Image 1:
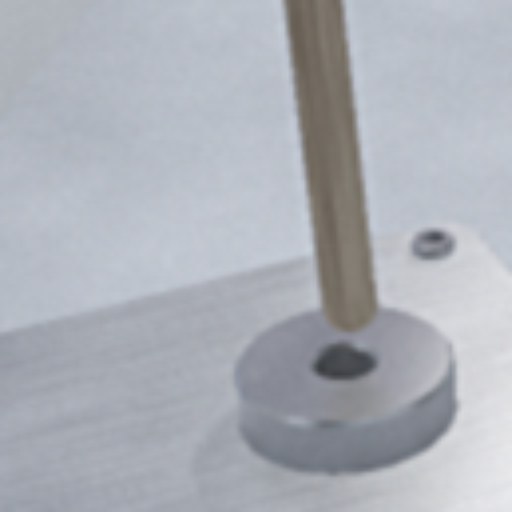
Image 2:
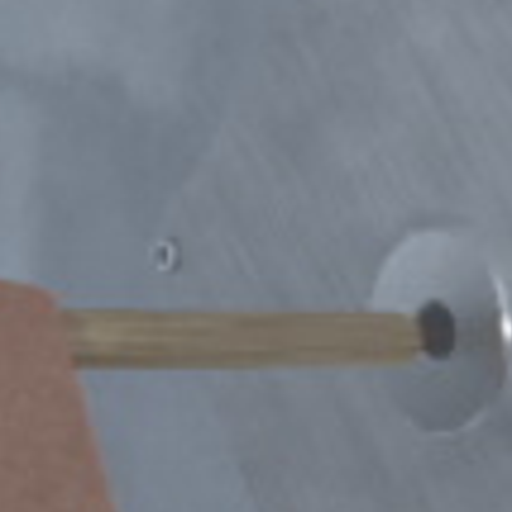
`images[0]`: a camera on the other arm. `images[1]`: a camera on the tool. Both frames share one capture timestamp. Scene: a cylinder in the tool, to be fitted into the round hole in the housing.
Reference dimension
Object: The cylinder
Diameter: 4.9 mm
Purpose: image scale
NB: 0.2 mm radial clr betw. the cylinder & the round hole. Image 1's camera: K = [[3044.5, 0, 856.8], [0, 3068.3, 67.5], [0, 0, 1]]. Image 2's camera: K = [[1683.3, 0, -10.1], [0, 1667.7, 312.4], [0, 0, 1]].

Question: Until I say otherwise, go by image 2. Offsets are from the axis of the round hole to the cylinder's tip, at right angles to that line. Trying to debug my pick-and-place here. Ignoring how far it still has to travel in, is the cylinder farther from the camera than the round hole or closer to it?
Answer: Closer
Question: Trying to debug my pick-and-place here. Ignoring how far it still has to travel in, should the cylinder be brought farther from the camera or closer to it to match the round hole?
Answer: Farther
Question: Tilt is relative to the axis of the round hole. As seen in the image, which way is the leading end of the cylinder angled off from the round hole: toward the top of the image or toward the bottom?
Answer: bottom
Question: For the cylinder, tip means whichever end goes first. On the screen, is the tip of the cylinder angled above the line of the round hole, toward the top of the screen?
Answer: No
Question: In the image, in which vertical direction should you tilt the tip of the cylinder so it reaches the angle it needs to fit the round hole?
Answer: Up
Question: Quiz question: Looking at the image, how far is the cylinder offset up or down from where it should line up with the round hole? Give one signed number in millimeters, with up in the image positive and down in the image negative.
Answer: -0.6 mm
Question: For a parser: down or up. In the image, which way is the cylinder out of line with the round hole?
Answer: down
